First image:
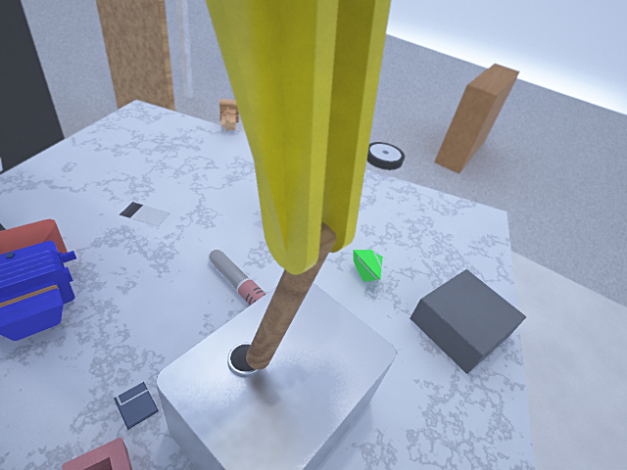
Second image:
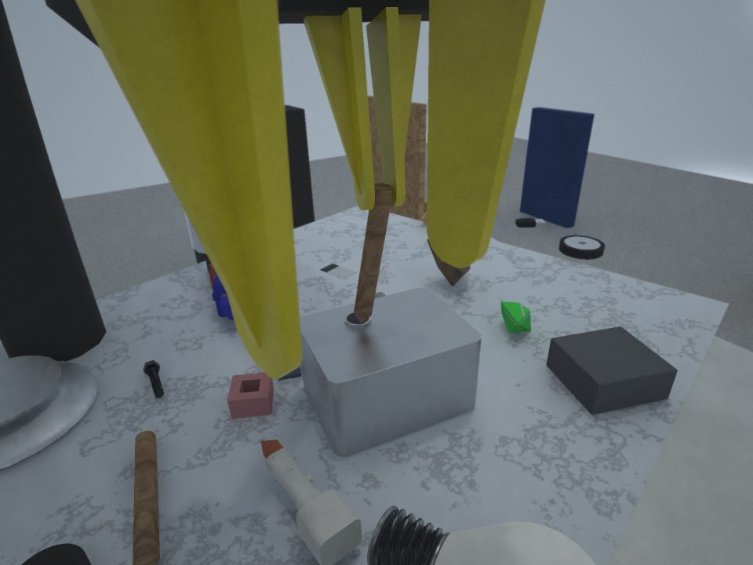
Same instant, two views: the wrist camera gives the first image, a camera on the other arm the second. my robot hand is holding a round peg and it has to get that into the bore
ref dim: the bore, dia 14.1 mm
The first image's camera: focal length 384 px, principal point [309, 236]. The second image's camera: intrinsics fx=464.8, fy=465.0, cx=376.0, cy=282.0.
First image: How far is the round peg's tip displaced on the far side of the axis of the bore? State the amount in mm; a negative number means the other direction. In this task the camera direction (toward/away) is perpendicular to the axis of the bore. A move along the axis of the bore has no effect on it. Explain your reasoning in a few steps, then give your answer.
The first image: leading end at [254, 365], bore at [245, 357]
The second image: leading end at [361, 321], bore at [357, 317]
Let g be the gap along the axis, d the offset away from the first image's camera, and s the offset to the right in the first image
s ≈ 4.3 mm
In the first image it looks -3.3 mm out along the axis: 0.49 g + 0.87 d - 0.02 s = -3.3
In the second image it looks -2.2 mm out along the axis: 0.85 g + 0.48 d - 0.23 s = -2.2
Solving: g = 1.0 mm, d = -4.2 mm
So: -4.2

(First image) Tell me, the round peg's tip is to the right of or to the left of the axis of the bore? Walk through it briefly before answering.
Leading end at [254, 365], bore at [245, 357]
Gap along the axis ≈ 0.9 mm
Pushed straight in, it lands at [254, 366]
Its miss has a component of 9.5 px right
Scale that way ≈ 2.19 px/mm
Offset = 9.5 / 2.19 = 4.3 mm
So: right

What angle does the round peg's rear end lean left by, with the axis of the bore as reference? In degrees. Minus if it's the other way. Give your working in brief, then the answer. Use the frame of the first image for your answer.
Leading end at [254, 365]
50 mm back along its center line: [286, 301]
If it were straight, that would be at [261, 297]
The difference has a component of 25.3 px right
At about 2.7 px/mm, that's 25.3 / 2.7 = 9.4 mm
Its rear end leans asin(9.4 / 50) = 11° that way, so its leading end points left
So: -11
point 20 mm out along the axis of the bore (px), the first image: [247, 333]
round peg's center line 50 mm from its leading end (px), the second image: [373, 249]
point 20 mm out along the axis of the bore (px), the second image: [356, 289]
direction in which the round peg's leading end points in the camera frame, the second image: [-0.15, 0.84, 0.52]
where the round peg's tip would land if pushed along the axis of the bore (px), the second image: [361, 322]

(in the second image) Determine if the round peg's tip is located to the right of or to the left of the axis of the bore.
right

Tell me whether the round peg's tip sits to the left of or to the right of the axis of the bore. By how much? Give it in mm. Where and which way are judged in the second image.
right, 2.2 mm
